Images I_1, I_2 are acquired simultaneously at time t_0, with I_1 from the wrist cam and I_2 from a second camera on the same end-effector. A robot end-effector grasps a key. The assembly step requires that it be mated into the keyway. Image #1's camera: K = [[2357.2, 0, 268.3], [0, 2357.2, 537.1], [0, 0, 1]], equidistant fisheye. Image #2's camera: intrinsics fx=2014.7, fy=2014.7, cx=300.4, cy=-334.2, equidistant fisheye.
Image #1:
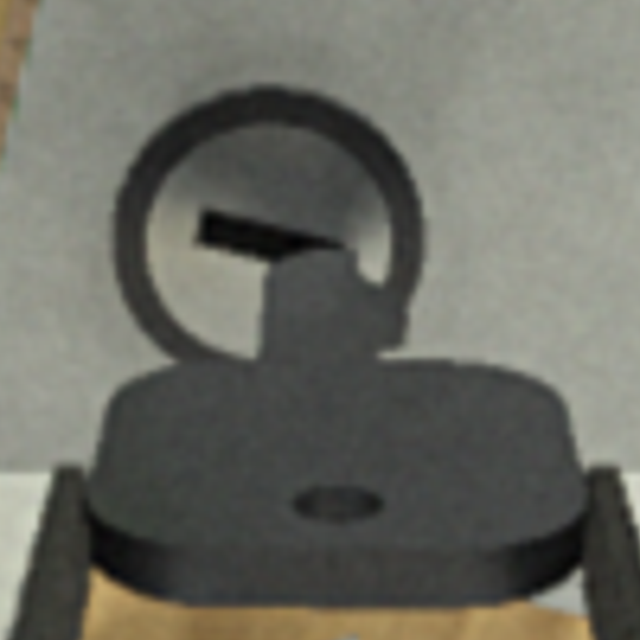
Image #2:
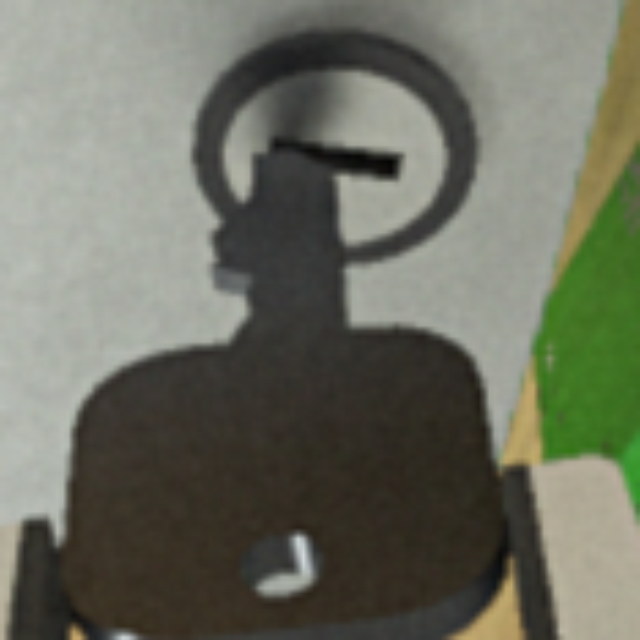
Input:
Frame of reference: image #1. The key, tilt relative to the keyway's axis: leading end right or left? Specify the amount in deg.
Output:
Right, 4 deg
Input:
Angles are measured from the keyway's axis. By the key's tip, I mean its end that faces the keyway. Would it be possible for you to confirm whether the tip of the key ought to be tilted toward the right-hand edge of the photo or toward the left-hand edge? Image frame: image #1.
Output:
It ought to be tilted toward the left-hand edge.
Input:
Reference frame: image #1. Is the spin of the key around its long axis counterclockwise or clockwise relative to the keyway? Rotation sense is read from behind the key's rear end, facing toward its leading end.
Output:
Counterclockwise
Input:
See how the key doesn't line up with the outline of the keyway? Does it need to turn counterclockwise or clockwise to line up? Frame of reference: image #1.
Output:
clockwise
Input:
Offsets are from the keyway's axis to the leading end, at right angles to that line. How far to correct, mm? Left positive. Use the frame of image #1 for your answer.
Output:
3.6 mm
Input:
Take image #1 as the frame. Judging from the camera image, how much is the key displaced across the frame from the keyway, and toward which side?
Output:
3.6 mm toward the right
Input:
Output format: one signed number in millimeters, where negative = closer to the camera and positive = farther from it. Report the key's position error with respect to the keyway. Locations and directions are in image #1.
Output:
1.6
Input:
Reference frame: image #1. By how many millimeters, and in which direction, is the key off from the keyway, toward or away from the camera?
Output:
1.6 mm away from the camera
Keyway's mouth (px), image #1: (268, 243)
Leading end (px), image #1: (336, 264)
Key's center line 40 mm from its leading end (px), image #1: (337, 573)
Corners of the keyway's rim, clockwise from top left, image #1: (202, 206), (345, 242), (334, 280), (192, 244)
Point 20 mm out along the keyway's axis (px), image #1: (282, 356)
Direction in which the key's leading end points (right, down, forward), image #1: [0.03, -0.43, 0.90]
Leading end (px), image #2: (272, 163)
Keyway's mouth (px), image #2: (335, 159)
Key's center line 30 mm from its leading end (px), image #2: (282, 496)
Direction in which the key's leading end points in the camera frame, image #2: [-0.03, -0.36, 0.93]
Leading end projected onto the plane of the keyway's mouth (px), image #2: (273, 152)
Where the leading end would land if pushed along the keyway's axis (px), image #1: (335, 259)
